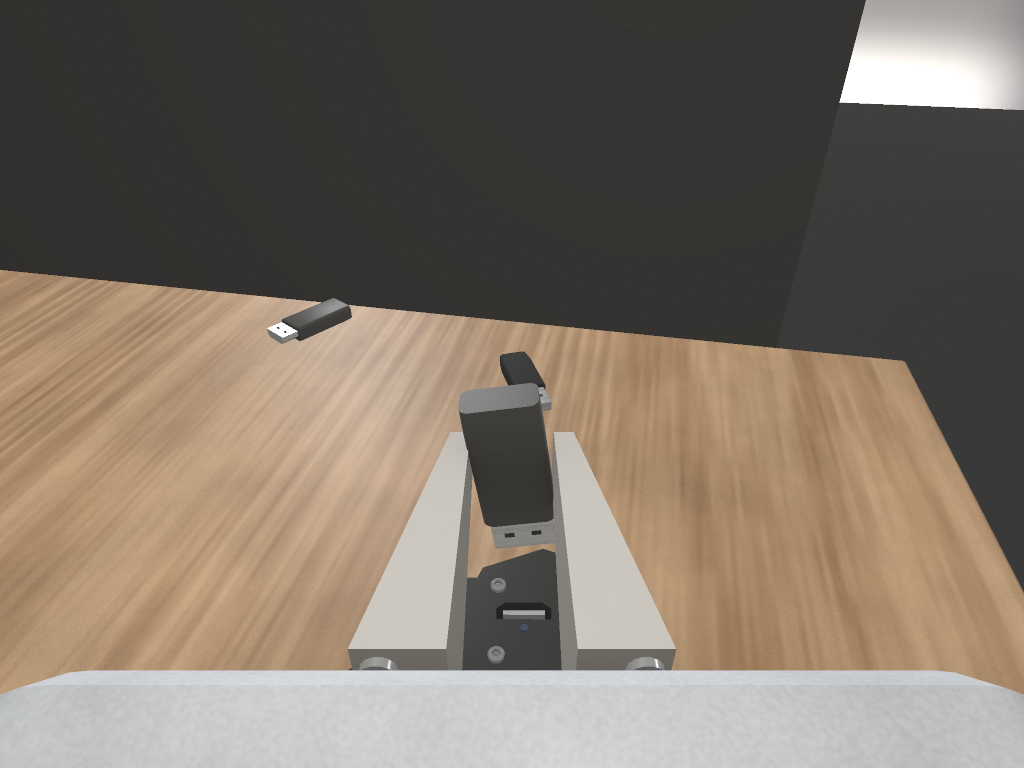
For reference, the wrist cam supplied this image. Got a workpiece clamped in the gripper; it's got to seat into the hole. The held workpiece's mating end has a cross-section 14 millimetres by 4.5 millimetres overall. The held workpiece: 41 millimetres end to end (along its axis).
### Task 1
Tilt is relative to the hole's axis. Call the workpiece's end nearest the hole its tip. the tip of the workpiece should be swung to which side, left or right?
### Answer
left
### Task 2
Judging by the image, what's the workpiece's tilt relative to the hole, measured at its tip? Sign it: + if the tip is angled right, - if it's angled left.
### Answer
8°
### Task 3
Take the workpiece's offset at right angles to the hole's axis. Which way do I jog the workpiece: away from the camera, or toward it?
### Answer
away
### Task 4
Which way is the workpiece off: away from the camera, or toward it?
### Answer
toward
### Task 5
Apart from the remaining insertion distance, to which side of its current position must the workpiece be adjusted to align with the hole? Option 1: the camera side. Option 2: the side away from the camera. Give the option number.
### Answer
2
